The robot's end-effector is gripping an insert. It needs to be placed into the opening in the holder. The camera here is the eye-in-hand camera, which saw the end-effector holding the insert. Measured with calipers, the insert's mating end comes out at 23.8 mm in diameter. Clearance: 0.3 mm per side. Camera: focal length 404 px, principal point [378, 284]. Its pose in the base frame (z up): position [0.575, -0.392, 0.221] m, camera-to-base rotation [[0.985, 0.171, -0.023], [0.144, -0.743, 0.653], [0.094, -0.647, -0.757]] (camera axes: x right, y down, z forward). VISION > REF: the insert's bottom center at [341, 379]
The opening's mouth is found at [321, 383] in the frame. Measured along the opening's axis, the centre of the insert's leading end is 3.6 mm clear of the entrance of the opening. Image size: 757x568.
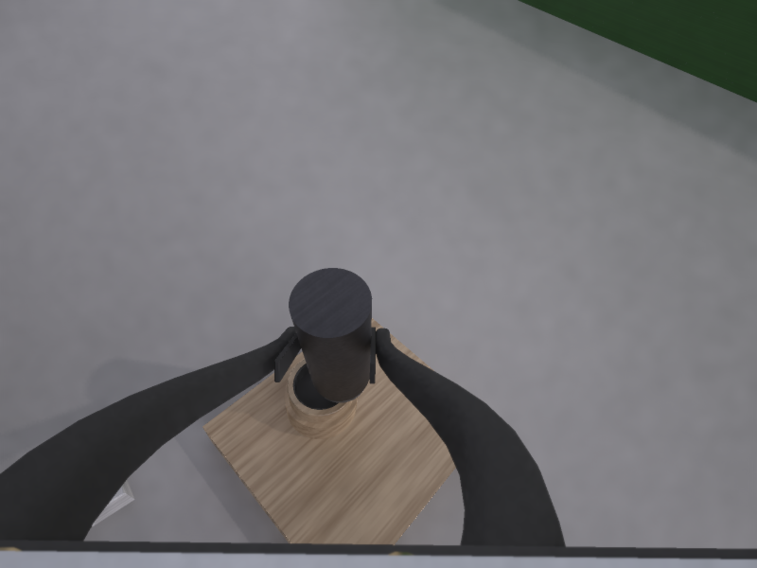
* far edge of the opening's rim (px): [321, 360]
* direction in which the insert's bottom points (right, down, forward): [-0.02, 0.58, 0.82]
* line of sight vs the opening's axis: 27 degrees
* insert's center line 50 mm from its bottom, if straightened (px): [345, 316]
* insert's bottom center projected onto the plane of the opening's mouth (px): [341, 383]
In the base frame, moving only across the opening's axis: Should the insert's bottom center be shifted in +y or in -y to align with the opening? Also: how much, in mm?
-y, 1.7 mm
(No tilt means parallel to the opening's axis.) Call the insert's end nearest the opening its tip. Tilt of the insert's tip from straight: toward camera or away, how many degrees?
Away, 5°
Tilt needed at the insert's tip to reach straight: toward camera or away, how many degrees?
Toward, 5°
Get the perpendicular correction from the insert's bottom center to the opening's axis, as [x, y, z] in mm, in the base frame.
[-9.4, -1.7, 0.0]
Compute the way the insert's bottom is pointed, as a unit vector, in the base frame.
[0.06, 0.10, -0.99]
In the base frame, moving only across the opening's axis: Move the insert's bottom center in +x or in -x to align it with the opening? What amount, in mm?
-x, 9.4 mm
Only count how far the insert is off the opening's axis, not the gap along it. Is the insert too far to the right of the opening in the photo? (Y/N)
Y
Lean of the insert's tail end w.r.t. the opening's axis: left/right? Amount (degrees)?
left, 5 degrees
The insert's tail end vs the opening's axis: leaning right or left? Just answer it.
left
